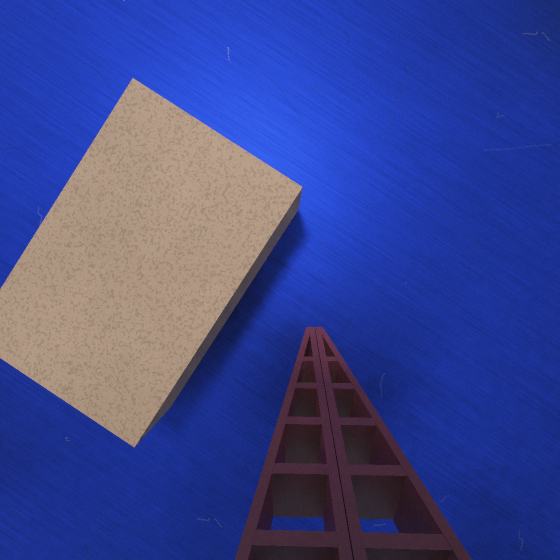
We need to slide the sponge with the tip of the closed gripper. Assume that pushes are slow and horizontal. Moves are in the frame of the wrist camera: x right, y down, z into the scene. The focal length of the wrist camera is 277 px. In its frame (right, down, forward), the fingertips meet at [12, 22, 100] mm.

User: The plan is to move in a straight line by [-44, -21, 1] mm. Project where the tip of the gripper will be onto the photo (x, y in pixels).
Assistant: [191, 281]

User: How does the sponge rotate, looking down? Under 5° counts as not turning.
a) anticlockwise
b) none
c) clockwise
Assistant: b
